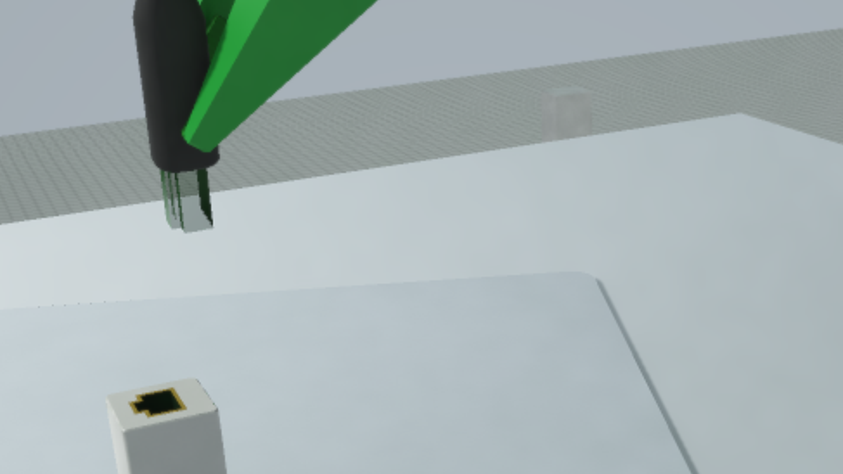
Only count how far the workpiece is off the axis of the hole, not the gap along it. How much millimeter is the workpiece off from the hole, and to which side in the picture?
13 mm to the right

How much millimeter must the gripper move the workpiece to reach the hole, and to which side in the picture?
13 mm to the left

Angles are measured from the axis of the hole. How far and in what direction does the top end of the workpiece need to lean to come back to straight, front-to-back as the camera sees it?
8.5° away from the camera

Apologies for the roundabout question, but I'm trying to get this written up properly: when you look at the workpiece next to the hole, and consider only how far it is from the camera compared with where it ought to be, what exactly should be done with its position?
Move it closer to the camera

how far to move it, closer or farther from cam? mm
closer, 11 mm
